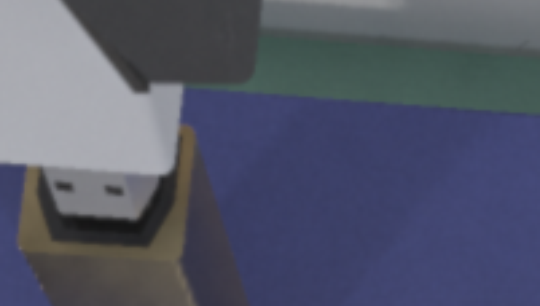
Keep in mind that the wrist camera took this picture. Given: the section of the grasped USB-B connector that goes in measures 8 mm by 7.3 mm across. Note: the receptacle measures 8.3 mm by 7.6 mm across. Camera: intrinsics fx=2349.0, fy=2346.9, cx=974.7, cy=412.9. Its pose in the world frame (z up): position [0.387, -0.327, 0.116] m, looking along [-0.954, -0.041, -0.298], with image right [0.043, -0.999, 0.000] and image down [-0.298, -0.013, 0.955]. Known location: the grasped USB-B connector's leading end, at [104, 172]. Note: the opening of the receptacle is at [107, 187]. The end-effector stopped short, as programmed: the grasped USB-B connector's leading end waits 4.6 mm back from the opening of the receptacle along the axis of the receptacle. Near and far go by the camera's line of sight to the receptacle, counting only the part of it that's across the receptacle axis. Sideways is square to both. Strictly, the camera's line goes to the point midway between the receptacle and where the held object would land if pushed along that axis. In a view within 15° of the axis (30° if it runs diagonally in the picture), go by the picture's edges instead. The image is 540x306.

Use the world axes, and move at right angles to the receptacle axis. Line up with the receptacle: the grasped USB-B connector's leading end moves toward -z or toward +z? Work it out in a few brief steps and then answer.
Move to the right ≈ -0.2 mm, along [-0.13, -0.89, -0.44]
Move away from the viewer ≈ 0.8 mm, along [0.06, 0.44, -0.90]
z: -0.2 × -0.44 + 0.8 × -0.9 = -0.6 mm
So: -z
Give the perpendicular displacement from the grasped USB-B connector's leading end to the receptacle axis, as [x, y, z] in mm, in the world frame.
[0.1, 0.6, -0.7]
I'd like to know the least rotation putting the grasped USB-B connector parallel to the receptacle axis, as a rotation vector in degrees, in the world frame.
[0, 0, 2]
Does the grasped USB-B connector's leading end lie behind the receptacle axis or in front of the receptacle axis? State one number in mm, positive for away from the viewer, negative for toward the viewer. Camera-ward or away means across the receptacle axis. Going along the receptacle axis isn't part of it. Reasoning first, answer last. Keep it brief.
Tip at [104, 172], receptacle at [107, 187]
Gap along the axis ≈ 4.6 mm
Pushed straight in, it lands at [114, 195]
Its miss has a component of 10.0 px toward the viewer
Scale that way ≈ 11.88 px/mm
Offset = 10.0 / 11.88 = 0.8 mm
So: -0.8
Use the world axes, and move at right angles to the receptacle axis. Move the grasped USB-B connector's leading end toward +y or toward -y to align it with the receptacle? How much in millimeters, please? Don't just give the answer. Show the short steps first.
Move to the right ≈ -0.2 mm, along [-0.13, -0.89, -0.44]
Move away from the viewer ≈ 0.8 mm, along [0.06, 0.44, -0.90]
y: -0.2 × -0.89 + 0.8 × 0.44 = 0.5 mm
So: 0.5 mm +y
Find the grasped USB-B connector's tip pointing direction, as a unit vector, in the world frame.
[-0.98, 0.18, 0.00]
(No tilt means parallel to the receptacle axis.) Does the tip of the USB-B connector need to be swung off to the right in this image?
Yes.
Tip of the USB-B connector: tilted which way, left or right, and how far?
2° to the left
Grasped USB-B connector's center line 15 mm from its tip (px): [77, 91]
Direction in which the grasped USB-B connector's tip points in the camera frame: [-0.22, 0.29, 0.93]
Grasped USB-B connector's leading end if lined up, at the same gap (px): [97, 164]
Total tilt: 2°
